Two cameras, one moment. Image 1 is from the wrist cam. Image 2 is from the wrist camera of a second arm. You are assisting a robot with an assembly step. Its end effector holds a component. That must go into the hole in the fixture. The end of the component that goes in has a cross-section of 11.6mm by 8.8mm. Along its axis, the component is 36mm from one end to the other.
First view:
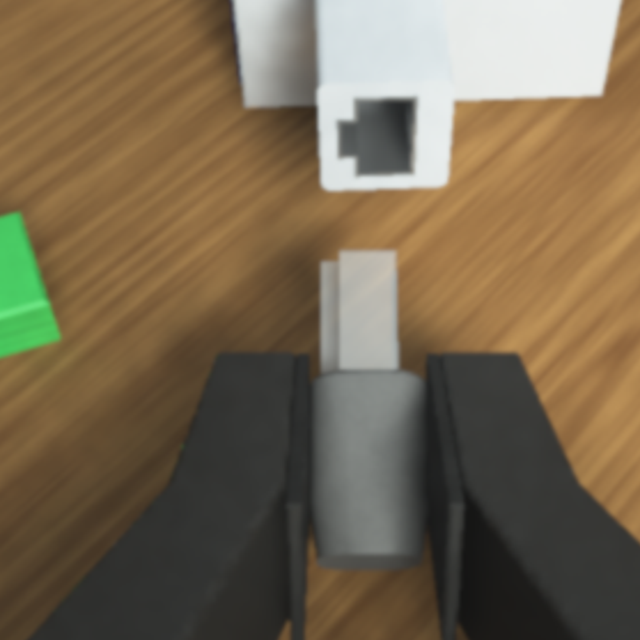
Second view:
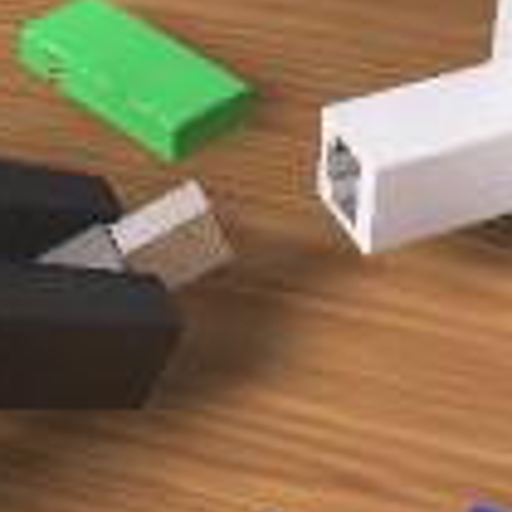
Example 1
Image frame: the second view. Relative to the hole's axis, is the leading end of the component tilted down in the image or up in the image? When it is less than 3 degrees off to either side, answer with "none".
Up

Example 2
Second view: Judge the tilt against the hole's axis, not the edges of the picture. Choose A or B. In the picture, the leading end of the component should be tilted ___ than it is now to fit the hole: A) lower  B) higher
A

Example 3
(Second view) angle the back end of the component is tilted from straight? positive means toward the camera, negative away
-15°

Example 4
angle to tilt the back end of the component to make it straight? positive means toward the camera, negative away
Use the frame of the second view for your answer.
+15°

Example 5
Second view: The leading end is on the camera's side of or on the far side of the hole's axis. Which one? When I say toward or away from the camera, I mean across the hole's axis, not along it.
Far side

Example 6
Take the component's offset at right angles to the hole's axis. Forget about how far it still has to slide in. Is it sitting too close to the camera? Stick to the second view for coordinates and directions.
No
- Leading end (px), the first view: [366, 268]
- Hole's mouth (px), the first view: [385, 137]
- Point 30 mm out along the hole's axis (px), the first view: [398, 313]
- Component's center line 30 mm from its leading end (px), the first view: [368, 511]
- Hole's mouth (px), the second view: [345, 181]
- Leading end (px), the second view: [215, 217]
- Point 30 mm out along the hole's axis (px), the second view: [162, 233]
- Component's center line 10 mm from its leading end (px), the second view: [157, 249]
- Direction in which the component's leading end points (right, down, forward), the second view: [0.87, -0.49, 0.03]
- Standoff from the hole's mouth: 20.1 mm
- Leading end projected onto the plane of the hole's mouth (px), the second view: [335, 183]
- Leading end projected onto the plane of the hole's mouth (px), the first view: [360, 155]

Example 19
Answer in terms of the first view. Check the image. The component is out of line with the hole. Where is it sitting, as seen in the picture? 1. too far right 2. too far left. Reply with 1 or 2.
2

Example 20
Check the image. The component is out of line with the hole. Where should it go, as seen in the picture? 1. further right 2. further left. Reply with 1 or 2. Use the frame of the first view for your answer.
1
